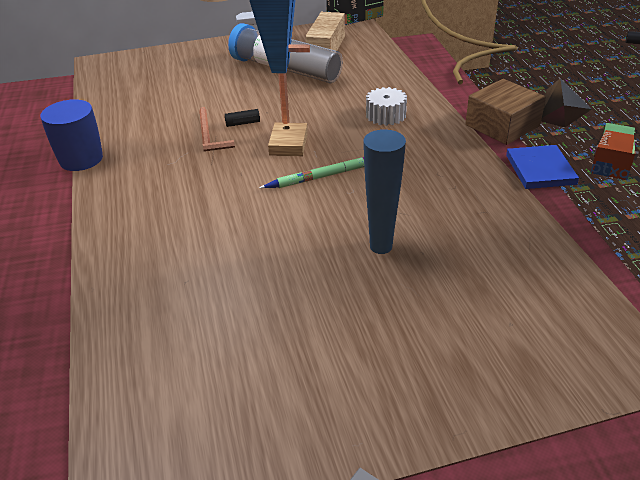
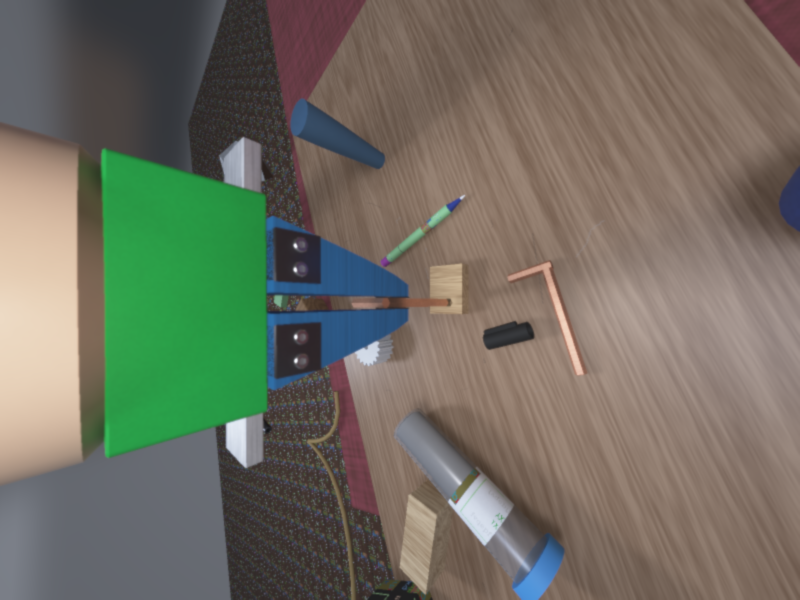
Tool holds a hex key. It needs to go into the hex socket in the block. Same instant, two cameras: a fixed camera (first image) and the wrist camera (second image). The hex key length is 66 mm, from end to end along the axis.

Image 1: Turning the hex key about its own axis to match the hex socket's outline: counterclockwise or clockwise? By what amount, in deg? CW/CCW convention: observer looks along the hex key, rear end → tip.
Unclear from this view: probably between 5 degrees clockwise and 27 degrees counterclockwise. I'd look again from closer, or from another side.

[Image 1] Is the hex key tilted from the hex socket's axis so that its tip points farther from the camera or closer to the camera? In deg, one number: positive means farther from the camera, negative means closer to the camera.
0

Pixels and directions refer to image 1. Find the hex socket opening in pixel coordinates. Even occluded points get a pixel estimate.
(286, 127)

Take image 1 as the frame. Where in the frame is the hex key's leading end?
(285, 122)

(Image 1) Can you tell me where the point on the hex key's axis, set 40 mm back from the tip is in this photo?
(282, 76)

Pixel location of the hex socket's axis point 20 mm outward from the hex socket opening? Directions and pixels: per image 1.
(284, 105)

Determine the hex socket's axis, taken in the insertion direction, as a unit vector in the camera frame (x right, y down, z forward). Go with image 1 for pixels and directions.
[0.03, 0.76, 0.64]

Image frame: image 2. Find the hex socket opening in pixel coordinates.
(448, 302)

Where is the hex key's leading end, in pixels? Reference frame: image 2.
(444, 302)

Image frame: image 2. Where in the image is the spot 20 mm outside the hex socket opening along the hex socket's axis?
(432, 302)

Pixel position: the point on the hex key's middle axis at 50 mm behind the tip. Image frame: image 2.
(397, 302)

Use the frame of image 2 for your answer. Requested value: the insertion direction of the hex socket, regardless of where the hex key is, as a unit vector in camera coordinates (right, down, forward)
[0.67, -0.01, 0.75]

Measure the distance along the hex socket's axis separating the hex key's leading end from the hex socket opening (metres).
0.0049 m

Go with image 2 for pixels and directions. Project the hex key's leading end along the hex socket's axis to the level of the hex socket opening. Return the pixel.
(448, 302)

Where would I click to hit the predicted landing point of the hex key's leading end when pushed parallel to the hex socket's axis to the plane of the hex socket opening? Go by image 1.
(286, 127)
